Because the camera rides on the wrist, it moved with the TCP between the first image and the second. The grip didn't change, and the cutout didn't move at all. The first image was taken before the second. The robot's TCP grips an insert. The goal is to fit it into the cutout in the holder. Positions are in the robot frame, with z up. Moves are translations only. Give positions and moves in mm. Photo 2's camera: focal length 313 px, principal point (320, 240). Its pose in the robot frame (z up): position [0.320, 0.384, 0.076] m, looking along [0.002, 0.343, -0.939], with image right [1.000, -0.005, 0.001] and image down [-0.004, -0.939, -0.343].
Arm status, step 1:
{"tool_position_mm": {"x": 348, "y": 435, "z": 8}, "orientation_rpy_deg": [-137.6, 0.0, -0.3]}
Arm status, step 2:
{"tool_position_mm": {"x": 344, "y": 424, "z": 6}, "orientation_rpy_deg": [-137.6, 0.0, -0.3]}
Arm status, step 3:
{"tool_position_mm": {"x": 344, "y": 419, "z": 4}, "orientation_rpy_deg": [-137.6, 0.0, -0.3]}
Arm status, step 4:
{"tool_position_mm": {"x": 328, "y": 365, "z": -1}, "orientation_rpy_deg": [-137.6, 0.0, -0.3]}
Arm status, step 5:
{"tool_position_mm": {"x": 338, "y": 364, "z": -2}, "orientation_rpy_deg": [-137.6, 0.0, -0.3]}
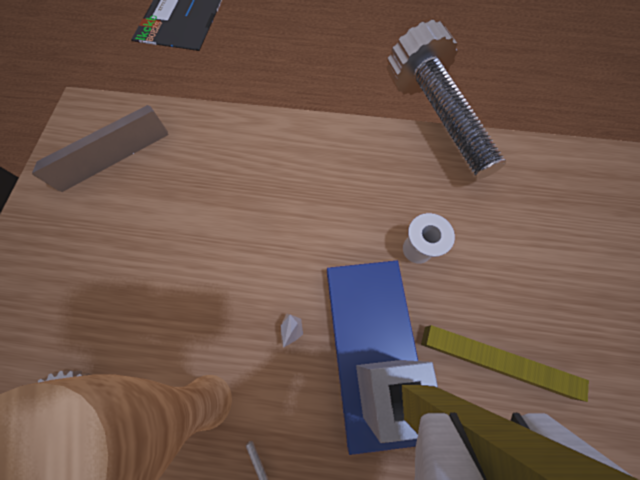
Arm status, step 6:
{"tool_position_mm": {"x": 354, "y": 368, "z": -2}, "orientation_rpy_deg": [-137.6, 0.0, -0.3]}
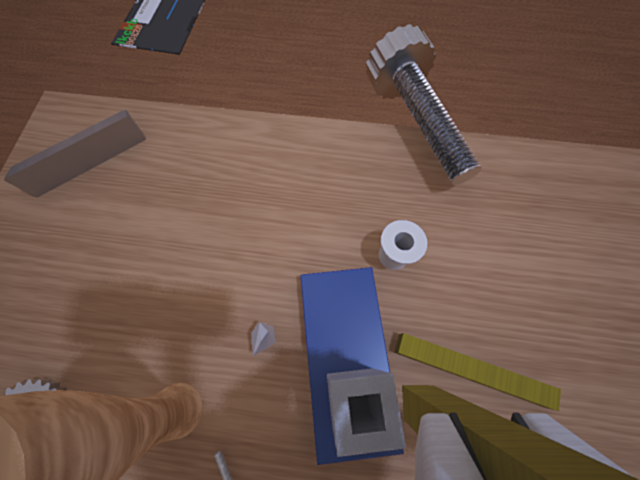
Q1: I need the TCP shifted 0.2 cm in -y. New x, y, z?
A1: {"x": 354, "y": 366, "z": -2}

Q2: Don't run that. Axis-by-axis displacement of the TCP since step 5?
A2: {"x": 16, "y": 4, "z": 0}

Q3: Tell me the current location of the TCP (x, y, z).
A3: {"x": 354, "y": 368, "z": -2}
